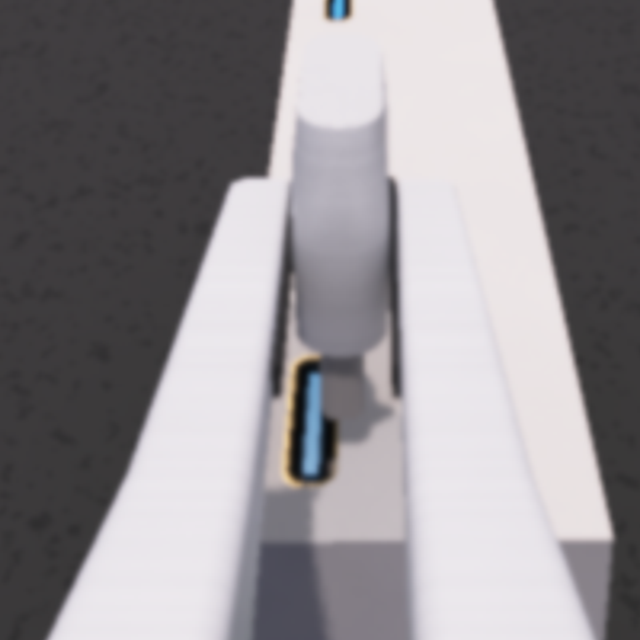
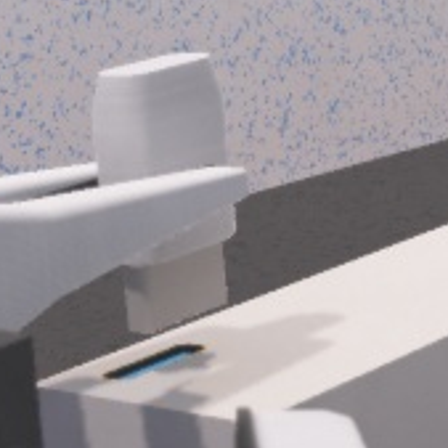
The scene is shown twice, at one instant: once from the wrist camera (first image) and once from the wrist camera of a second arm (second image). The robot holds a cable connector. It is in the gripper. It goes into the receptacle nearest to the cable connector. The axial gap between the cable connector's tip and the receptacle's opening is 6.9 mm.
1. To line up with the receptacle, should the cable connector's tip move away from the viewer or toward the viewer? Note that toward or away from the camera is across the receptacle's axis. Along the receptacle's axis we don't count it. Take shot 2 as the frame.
Away
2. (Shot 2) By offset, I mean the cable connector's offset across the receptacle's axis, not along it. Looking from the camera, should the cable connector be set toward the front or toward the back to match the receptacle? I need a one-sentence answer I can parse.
It should be set toward the back.
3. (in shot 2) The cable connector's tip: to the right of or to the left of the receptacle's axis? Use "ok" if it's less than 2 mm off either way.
Right
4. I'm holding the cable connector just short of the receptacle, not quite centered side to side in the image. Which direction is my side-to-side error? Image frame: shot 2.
Rightward.
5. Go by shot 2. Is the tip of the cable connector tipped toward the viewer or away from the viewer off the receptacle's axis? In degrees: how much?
1.1° away
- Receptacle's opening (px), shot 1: [313, 416]
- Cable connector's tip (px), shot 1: [344, 358]
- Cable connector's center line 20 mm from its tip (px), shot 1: [342, 221]
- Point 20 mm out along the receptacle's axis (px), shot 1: [307, 281]
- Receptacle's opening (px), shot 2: [154, 361]
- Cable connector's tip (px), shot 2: [178, 316]
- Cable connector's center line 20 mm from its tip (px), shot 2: [166, 187]
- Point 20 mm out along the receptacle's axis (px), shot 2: [141, 233]
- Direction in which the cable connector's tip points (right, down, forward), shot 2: [0.10, 0.99, 0.09]
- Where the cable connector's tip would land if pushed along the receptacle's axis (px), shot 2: [183, 360]
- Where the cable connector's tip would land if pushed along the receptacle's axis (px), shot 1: [345, 402]
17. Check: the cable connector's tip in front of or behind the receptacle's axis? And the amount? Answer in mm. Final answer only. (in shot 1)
2 mm behind
